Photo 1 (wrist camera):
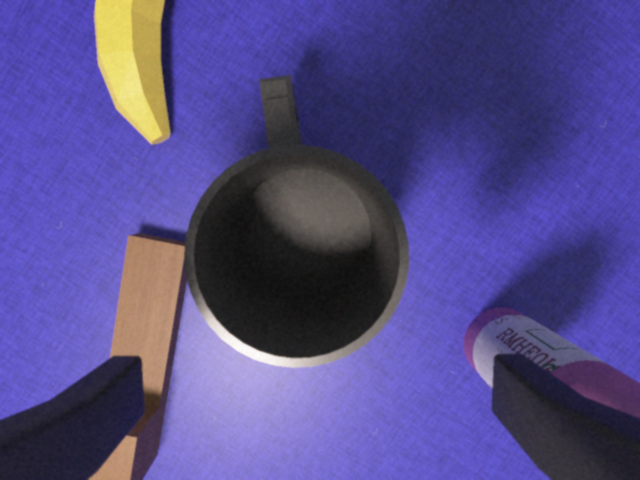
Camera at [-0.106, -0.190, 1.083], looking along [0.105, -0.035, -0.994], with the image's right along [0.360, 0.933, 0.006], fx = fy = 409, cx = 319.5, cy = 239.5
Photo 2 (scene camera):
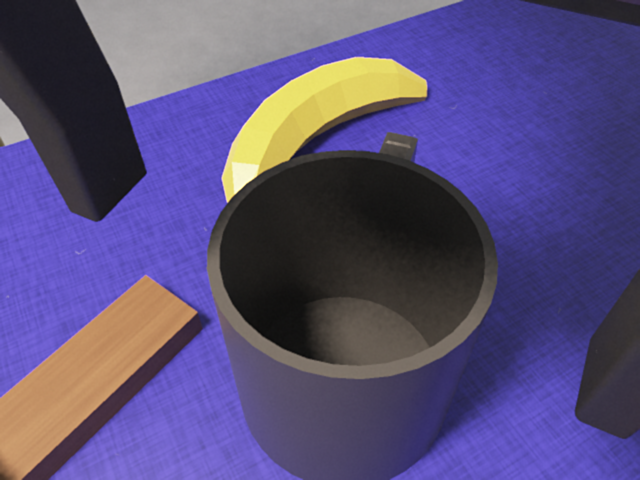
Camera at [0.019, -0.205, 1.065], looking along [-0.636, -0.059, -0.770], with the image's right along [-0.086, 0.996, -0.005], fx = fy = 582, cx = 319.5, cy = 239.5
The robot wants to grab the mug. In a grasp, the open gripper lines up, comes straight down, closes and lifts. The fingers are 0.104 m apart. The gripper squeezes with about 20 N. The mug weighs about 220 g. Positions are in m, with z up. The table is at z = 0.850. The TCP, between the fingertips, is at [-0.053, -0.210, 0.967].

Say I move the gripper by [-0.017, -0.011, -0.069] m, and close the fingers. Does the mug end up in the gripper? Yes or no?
Yes

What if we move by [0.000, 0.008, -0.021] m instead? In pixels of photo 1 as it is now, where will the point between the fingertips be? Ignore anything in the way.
[339, 349]

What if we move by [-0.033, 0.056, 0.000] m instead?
[459, 213]

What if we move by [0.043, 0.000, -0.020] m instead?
[361, 465]

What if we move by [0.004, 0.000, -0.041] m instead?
[321, 345]

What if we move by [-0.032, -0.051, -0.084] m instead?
[198, 284]

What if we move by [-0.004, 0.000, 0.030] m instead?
[312, 431]

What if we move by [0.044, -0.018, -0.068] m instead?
[316, 414]
